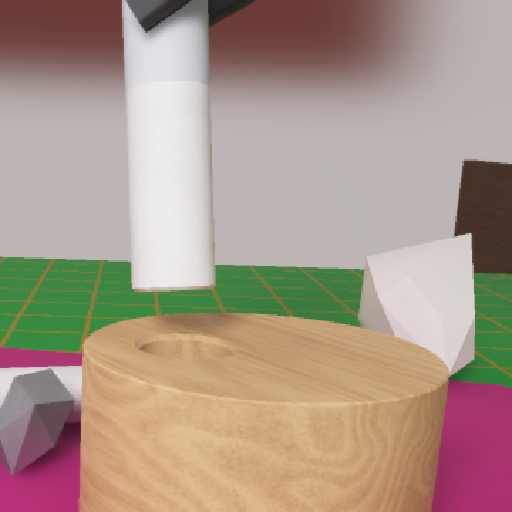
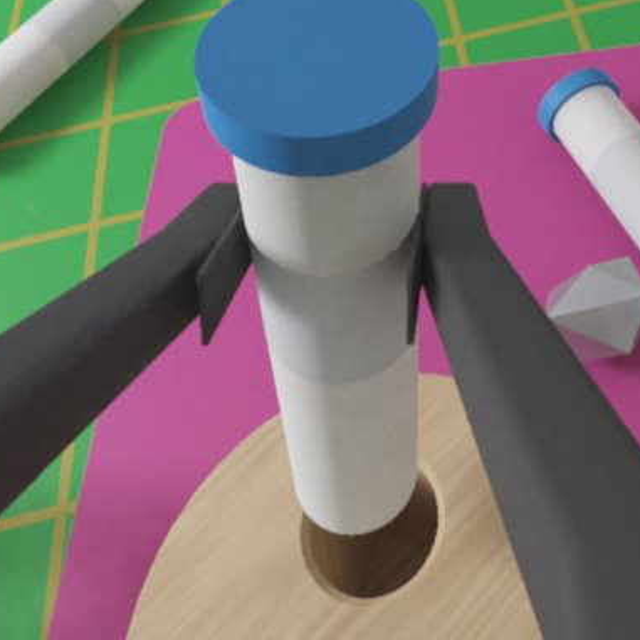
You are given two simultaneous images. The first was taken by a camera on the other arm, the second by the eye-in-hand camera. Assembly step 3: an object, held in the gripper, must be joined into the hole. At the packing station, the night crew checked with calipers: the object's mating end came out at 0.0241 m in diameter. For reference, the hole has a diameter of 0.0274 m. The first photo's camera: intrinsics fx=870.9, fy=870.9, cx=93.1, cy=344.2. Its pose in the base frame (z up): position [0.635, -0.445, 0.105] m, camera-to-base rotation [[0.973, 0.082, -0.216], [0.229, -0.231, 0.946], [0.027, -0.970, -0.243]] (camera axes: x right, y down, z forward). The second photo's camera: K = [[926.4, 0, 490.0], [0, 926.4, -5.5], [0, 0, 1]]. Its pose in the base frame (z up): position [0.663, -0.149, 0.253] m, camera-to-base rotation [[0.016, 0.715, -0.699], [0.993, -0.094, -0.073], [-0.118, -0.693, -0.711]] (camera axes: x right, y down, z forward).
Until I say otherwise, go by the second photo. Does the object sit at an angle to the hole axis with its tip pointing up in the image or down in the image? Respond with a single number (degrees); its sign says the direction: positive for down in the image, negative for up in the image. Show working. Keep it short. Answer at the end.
Tip at [356, 470]
50 mm back along its center line: [344, 336]
If it were straight, that would be at [288, 369]
The difference has a component of 33.0 px up in the image
At about 6.12 px/mm, that's 33.0 / 6.12 = 5.4 mm
Its top leans asin(5.4 / 50) = 6° that way, so its tip points down in the image
Answer: 6

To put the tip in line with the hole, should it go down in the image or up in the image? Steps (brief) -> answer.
Tip at [356, 470], hole at [372, 520]
Gap along the axis ≈ 16.2 mm
Pushed straight in, it lands at [373, 496]
Its miss has a component of 24.1 px up in the image
Scale that way ≈ 5.28 px/mm
Offset = 24.1 / 5.28 = 4.6 mm
Answer: down

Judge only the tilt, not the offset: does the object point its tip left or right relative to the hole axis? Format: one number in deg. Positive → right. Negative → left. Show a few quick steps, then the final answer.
Tip at [356, 470]
50 mm back along its center line: [344, 336]
If it were straight, that would be at [288, 369]
The difference has a component of 50.9 px right
At about 6.02 px/mm, that's 50.9 / 6.02 = 8.5 mm
Its top leans asin(8.5 / 50) = 10° that way, so its tip points left
Answer: -10
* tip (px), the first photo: [173, 290]
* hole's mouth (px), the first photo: [186, 345]
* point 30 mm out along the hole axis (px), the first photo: [192, 243]
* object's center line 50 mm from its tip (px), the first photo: [168, 115]
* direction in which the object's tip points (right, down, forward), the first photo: [0.04, 1.00, 0.05]
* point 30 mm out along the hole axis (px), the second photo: [338, 473]
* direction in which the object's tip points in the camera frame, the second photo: [-0.05, 0.77, 0.64]
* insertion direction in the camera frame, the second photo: [0.12, 0.69, 0.71]
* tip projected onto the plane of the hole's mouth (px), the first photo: [171, 344]

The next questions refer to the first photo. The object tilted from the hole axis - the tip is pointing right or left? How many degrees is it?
right, 5 deg

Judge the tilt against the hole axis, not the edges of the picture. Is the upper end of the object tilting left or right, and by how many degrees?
Left, 5 degrees

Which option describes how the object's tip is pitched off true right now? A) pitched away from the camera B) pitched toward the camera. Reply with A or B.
B

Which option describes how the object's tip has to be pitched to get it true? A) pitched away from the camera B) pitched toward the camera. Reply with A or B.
A
